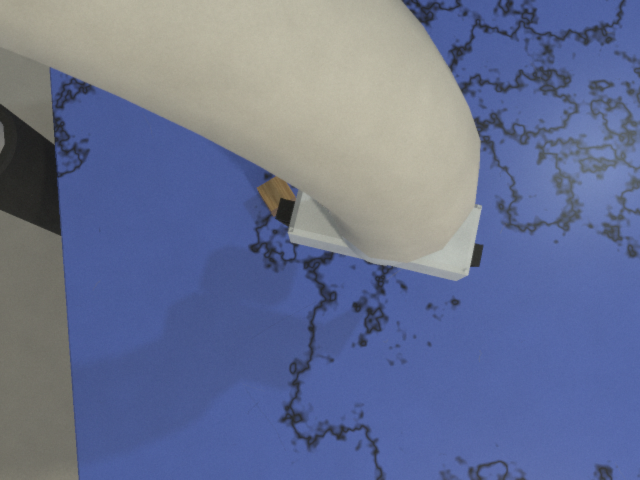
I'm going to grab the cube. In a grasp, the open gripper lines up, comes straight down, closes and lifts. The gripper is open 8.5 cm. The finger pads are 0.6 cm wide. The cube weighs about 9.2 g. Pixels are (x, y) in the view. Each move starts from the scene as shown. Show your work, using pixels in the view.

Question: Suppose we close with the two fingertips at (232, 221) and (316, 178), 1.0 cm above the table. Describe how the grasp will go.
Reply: Way in: clear.
The fingers overlap it by 1.4 cm from their tips.
Width at the pads: 2.4 cm
Once gripped, the pads press on it head-on.
Weight: about 9.2 g
Center of mass: (277, 195), 0.2 cm horizontally from the middle of where it's gripped
The pads can hold that.
Answer: It's held firmly, and lifts cleanly.

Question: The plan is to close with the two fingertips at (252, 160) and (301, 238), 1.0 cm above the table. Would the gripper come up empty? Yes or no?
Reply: Way in: clear.
The fingers overlap it by 1.5 cm from their tips.
Width at the pads: 2.4 cm
Once gripped, the pads press on it head-on.
Weight: about 9.2 g
Center of mass: (277, 195), 0.2 cm horizontally from the middle of where it's gripped
The pads can hold that.
Answer: No
